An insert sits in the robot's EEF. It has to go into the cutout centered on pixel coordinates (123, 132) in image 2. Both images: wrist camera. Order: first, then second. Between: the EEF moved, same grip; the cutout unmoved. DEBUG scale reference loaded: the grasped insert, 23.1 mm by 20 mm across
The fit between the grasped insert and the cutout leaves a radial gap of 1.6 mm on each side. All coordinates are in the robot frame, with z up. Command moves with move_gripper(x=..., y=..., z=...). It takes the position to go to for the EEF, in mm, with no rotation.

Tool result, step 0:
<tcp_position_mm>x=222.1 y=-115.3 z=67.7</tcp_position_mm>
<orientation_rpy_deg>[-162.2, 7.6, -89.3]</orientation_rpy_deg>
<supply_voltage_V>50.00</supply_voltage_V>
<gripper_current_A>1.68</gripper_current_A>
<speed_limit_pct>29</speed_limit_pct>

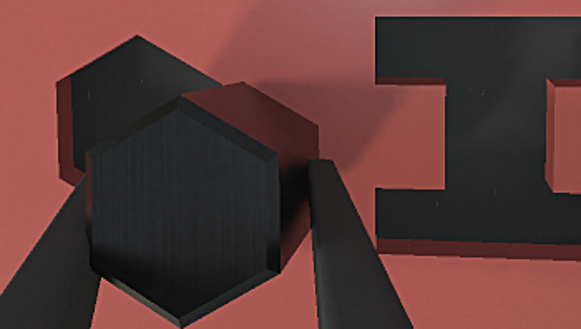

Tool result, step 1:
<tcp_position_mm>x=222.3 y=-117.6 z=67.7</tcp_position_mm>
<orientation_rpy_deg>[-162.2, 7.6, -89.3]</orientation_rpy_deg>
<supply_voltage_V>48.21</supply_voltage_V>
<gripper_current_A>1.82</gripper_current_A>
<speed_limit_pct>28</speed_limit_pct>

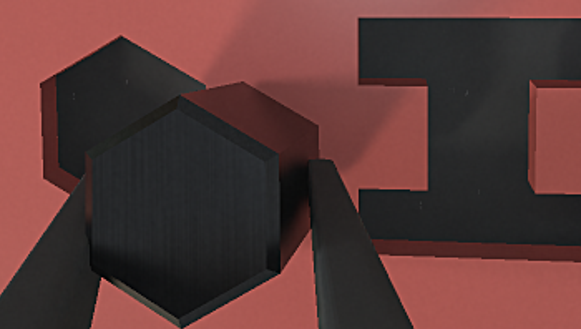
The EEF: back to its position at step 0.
move_gripper(x=222.1, y=-115.3, z=67.7)
